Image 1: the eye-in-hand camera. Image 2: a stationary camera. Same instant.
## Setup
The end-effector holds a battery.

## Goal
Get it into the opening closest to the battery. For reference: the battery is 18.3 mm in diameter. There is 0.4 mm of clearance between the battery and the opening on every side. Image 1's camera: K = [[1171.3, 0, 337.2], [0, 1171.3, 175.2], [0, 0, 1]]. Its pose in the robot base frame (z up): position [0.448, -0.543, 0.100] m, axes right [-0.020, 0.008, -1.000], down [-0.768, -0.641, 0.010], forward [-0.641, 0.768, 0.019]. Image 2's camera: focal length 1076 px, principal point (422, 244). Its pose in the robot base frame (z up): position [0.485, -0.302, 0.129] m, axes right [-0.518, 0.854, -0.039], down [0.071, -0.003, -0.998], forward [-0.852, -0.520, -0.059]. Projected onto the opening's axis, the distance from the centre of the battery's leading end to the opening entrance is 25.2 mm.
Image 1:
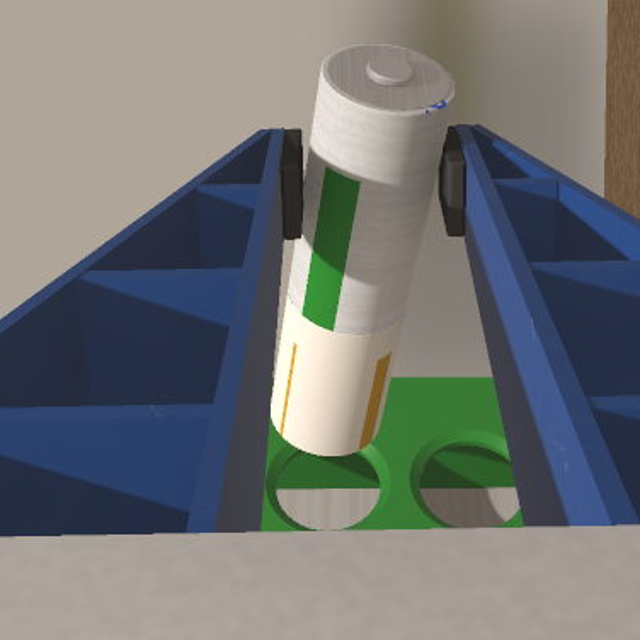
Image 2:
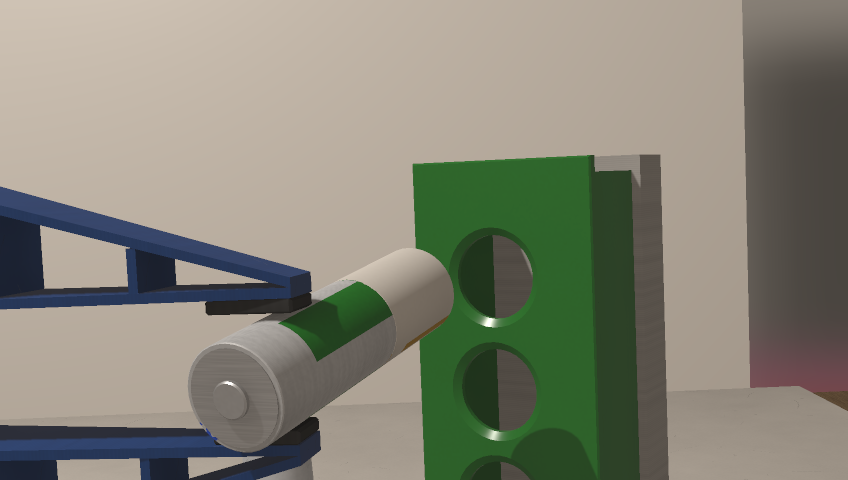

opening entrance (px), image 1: (328, 480)
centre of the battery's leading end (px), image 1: (325, 415)
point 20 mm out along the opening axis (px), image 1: (325, 410)
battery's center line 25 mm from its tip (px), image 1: (346, 301)
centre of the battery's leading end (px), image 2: (414, 290)
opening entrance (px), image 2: (492, 277)
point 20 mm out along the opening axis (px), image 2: (448, 286)
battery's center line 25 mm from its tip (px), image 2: (357, 324)
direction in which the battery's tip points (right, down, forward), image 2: [0.43, -0.22, 0.87]
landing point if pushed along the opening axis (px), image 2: (472, 278)
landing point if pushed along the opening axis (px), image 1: (329, 504)

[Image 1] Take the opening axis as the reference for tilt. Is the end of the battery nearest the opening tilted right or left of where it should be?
left

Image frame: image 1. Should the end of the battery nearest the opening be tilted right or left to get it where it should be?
right

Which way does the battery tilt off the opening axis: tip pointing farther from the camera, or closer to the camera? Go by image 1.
closer

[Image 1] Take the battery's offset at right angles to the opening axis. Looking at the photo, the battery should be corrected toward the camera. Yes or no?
No

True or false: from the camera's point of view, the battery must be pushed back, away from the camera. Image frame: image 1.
True

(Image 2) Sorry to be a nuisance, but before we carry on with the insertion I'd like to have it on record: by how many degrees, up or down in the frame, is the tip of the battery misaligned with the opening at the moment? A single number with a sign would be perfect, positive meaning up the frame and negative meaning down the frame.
+10°

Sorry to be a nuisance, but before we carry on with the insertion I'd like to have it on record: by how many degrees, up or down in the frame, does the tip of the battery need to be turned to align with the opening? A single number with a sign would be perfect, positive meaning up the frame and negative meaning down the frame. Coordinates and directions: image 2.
-10°
